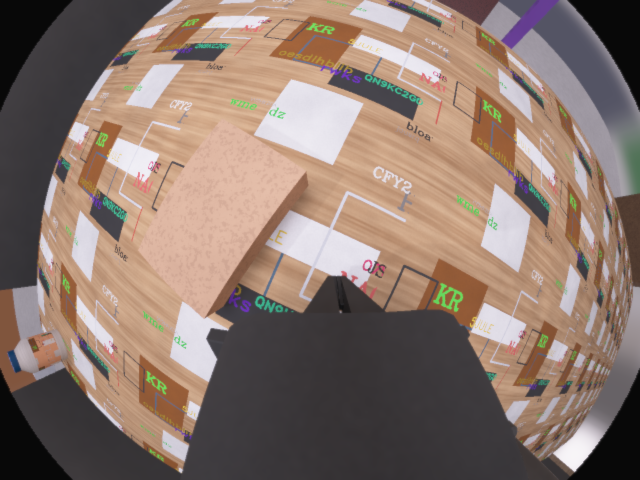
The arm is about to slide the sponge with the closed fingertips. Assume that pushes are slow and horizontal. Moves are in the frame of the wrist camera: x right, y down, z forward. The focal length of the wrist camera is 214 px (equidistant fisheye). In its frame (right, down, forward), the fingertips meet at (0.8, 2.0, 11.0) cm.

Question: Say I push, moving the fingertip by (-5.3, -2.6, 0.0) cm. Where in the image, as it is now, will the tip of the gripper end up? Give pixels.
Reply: (236, 228)

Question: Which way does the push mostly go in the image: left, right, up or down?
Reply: left

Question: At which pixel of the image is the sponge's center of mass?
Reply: (216, 216)

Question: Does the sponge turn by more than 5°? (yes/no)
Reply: no

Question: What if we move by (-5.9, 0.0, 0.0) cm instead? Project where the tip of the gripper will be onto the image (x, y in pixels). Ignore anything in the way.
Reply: (229, 276)

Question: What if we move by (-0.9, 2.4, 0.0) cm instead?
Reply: (318, 322)

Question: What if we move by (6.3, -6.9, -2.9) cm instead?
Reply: (465, 141)

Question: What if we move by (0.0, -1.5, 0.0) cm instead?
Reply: (336, 250)
